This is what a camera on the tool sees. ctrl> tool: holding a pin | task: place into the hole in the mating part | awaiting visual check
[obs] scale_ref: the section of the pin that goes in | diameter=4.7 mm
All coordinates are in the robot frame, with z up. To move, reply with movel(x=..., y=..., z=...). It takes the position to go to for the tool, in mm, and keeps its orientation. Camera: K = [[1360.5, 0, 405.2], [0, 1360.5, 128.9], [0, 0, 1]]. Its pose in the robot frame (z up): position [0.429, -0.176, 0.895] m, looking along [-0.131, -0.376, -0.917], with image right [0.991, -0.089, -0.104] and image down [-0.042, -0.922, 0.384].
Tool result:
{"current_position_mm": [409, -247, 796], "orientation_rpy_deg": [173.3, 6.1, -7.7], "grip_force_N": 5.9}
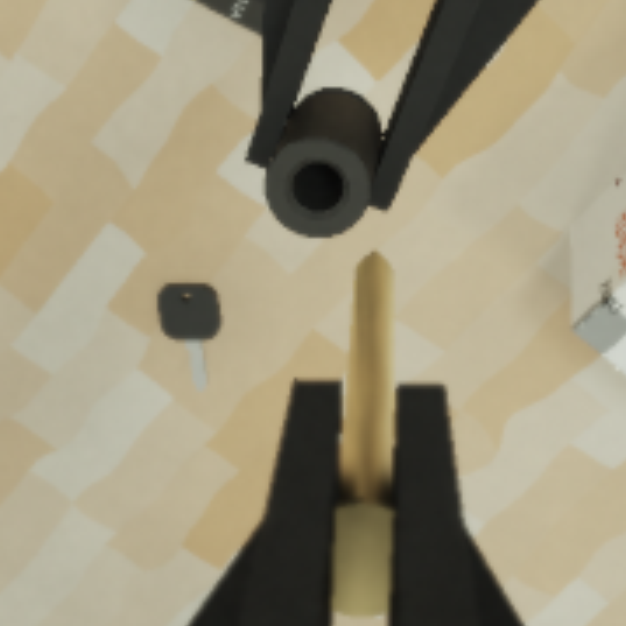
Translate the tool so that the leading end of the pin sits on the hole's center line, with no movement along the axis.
movel(x=400, y=-245, z=796)

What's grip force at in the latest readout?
5.9 N
